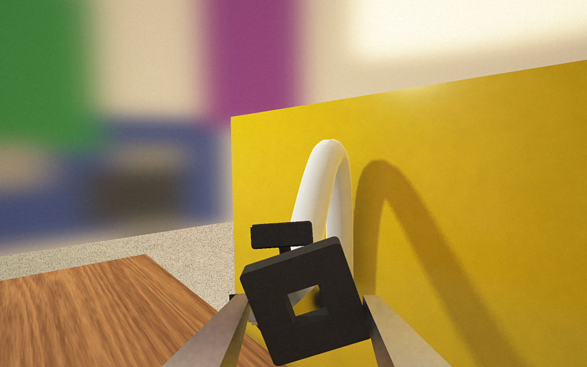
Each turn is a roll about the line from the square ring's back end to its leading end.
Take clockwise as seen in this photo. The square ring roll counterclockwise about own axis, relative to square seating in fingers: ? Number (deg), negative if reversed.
+19.3

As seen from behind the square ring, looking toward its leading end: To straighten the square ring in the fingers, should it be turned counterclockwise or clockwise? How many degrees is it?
Clockwise, 19.3 degrees

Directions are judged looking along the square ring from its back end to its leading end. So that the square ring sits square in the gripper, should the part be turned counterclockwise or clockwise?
Clockwise

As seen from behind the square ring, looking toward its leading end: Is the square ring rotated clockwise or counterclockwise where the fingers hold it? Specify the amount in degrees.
Counterclockwise, 19.3 degrees
